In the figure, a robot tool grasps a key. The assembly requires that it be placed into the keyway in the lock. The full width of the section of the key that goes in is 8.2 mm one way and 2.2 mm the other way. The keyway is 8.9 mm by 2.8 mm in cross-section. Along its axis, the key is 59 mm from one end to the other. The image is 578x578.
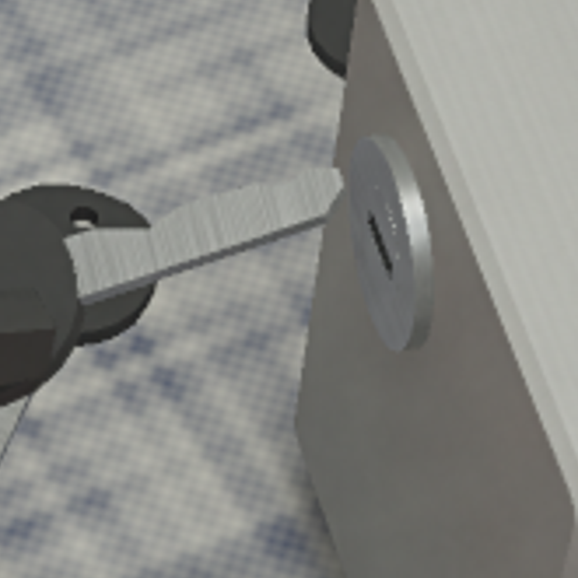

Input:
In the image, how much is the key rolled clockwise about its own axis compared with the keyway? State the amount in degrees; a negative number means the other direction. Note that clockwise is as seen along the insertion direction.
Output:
7

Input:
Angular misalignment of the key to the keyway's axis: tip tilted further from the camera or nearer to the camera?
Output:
Nearer

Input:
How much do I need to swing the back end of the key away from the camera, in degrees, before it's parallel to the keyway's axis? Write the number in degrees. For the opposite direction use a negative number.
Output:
-19

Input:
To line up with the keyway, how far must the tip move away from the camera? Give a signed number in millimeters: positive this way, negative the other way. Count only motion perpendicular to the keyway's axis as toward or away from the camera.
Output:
10.9

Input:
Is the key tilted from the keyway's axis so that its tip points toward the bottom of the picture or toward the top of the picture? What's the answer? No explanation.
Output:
Up
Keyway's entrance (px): [380, 244]
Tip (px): [342, 180]
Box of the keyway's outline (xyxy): [368, 208, 392, 280]
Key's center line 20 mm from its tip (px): [178, 236]
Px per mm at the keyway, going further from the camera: 2.3
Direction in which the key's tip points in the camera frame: [0.93, -0.30, -0.21]
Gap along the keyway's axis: 6.2 mm
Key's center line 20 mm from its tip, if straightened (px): [175, 209]
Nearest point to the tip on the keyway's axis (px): [330, 253]
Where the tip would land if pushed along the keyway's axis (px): [394, 171]
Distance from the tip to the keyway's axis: 13.6 mm
